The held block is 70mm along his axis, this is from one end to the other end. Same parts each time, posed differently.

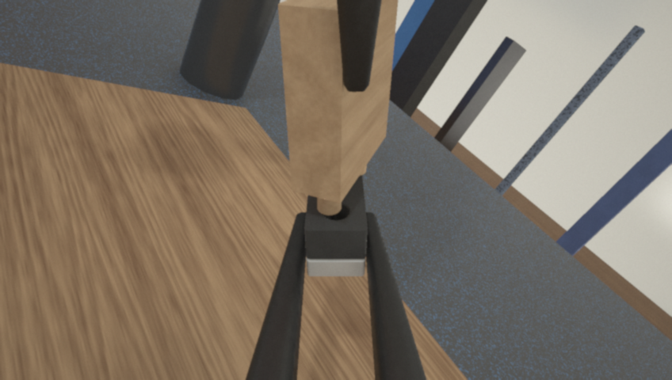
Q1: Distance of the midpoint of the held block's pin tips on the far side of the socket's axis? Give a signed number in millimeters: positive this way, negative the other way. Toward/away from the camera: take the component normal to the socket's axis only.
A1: 0
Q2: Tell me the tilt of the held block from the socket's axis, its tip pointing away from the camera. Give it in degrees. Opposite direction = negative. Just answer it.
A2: 1
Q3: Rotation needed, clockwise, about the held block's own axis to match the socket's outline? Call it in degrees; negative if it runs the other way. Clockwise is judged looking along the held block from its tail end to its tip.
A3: -23
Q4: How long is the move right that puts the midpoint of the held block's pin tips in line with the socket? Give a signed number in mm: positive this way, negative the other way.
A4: -3
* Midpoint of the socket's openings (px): (335, 189)
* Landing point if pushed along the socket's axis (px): (343, 189)
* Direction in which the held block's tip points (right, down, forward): [-0.01, 0.81, 0.59]

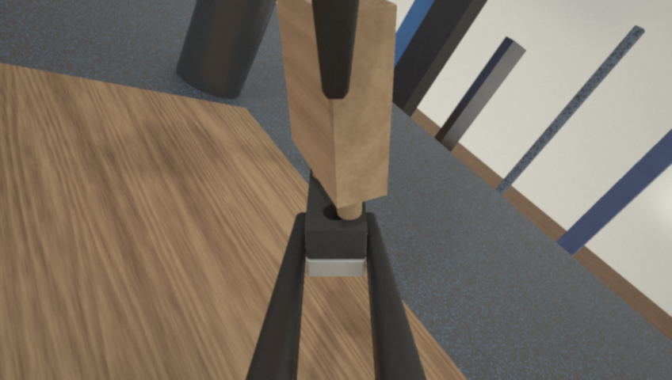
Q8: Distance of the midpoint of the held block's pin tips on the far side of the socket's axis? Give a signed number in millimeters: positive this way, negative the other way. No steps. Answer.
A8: -3
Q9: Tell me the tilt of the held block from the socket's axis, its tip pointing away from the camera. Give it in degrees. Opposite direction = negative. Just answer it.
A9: 1
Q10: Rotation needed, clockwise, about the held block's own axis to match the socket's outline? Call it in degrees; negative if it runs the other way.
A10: 22
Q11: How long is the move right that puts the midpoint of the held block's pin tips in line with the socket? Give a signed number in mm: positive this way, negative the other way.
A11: 0
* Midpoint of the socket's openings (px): (335, 189)
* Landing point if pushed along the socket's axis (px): (335, 193)
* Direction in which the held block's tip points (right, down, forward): [0.03, 0.81, 0.59]

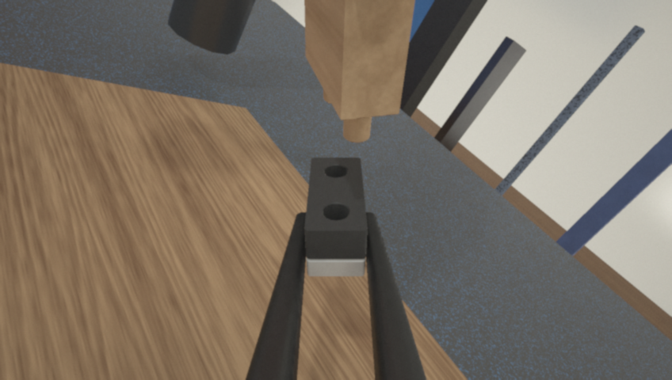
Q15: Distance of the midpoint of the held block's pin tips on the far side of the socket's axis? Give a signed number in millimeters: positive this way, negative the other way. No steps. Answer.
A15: 2
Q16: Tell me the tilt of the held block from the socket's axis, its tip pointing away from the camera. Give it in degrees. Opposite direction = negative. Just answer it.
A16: 4
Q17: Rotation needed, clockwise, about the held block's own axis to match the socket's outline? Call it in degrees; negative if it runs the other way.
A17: 15
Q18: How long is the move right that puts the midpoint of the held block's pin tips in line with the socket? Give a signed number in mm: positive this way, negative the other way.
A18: -3
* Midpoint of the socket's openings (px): (335, 189)
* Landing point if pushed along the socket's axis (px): (343, 187)
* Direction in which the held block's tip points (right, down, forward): [-0.03, 0.78, 0.63]

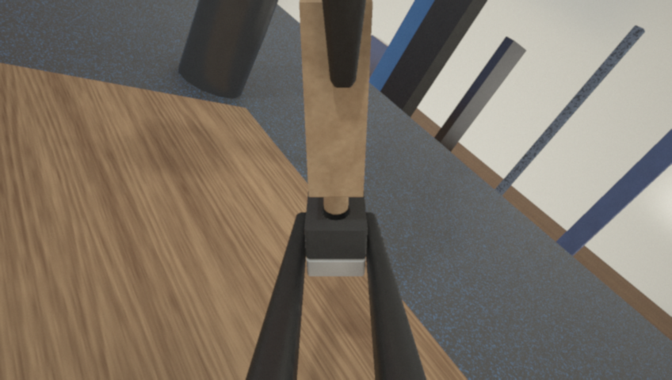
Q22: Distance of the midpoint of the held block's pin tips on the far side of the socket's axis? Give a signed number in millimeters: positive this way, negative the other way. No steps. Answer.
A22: 0
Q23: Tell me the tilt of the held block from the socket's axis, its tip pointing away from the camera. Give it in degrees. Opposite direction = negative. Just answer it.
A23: 0
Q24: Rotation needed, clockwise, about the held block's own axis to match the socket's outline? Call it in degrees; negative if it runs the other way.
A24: 0
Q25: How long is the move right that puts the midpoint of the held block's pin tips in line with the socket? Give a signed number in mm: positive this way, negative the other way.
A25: 0
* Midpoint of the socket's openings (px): (335, 189)
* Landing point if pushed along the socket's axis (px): (335, 189)
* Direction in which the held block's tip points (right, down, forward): [0.00, 0.82, 0.58]

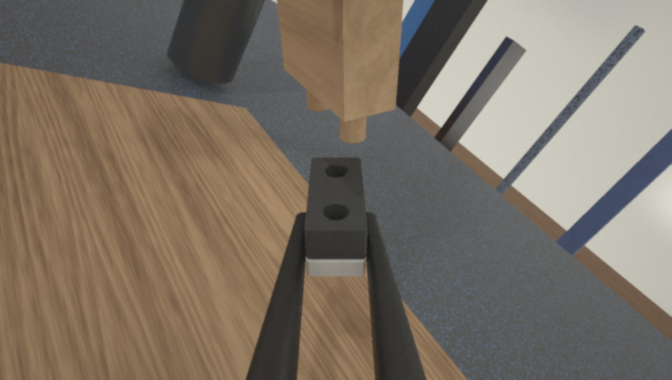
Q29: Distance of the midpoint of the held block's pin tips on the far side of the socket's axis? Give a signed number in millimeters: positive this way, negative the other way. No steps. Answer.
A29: 4
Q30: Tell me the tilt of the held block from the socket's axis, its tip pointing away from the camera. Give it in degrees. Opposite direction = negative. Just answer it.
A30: 2
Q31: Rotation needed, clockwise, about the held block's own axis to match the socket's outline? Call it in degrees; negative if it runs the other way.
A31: 27
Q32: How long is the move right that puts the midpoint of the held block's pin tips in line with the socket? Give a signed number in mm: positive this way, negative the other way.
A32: 0
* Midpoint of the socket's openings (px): (335, 189)
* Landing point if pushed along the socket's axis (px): (334, 184)
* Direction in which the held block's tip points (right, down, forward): [0.02, 0.80, 0.60]

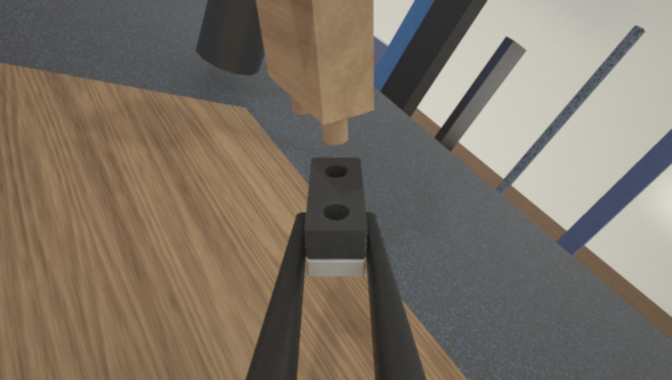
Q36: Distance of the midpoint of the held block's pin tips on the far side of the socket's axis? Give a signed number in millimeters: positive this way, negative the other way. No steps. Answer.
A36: 6
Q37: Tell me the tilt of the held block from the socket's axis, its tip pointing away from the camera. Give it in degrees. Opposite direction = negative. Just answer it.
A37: 1
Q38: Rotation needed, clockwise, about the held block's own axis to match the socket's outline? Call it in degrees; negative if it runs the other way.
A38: 27
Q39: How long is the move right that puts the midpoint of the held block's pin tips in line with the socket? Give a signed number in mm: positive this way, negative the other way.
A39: 6
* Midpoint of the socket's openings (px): (335, 189)
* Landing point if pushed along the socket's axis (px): (320, 180)
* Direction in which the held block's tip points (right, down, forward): [0.06, 0.80, 0.60]

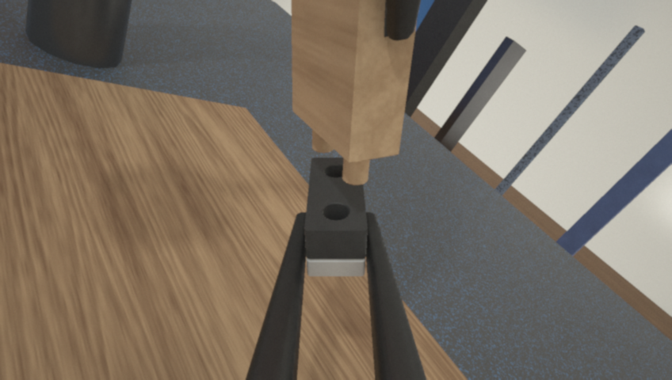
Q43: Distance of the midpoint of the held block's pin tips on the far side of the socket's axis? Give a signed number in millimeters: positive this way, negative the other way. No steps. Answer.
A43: -2
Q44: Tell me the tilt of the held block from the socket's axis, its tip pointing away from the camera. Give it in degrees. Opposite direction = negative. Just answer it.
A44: -5
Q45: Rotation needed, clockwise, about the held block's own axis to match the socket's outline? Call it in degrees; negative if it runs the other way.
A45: 25
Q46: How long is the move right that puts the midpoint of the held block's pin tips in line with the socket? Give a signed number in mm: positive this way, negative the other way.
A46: -1
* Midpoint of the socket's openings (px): (335, 189)
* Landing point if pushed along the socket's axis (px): (337, 192)
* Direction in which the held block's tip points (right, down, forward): [-0.04, 0.87, 0.50]

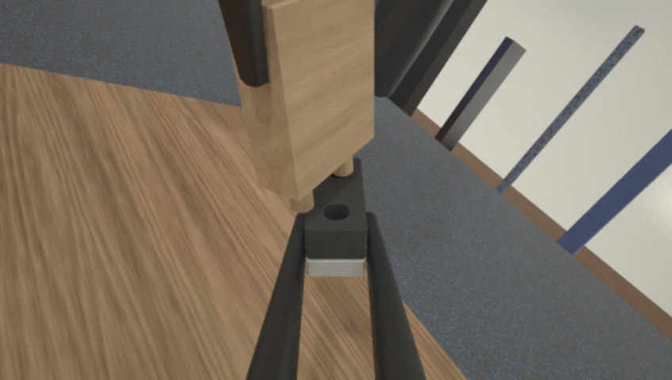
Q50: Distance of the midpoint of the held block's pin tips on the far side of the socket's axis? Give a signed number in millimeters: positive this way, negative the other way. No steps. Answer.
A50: 0
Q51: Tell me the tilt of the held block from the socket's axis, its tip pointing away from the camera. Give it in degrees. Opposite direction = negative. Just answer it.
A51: 0
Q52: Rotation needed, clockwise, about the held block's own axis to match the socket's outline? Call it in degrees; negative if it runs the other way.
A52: -34
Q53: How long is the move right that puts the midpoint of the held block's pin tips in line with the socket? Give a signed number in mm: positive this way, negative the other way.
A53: 5
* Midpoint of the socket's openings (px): (335, 189)
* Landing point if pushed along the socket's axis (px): (323, 189)
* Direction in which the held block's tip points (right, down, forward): [0.05, 0.81, 0.58]
